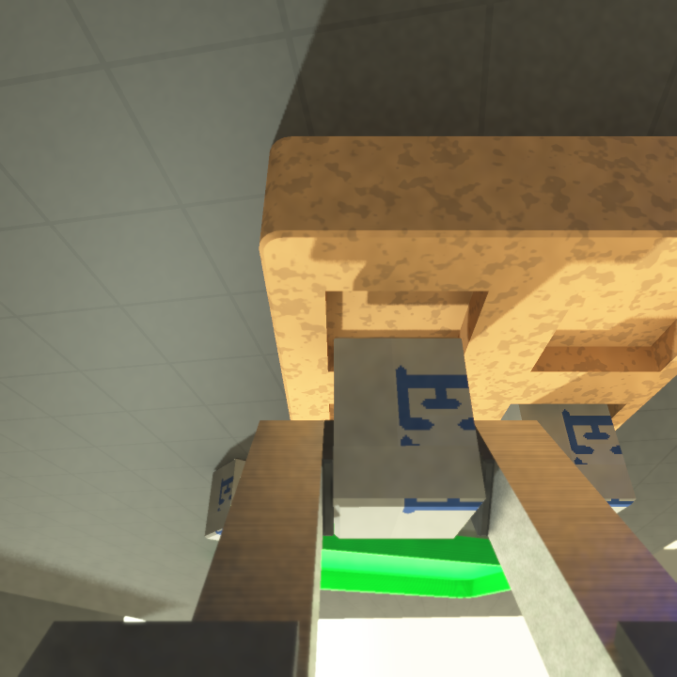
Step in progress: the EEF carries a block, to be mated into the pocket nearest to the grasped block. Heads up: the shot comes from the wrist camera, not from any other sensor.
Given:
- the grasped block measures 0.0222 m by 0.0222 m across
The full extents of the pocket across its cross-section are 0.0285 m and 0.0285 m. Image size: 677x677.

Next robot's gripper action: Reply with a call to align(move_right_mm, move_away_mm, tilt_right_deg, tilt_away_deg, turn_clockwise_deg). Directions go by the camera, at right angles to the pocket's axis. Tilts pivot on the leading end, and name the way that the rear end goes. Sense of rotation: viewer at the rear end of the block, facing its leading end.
align(1.8, -1.3, 0, 0, 0)
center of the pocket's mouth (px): [399, 335]
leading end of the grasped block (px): [392, 365]
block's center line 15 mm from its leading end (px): [396, 439]
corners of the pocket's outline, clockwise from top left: [325, 290], [489, 290], [457, 371], [327, 371]
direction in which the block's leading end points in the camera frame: [0.00, -0.84, 0.55]
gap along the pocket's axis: 5.9 mm
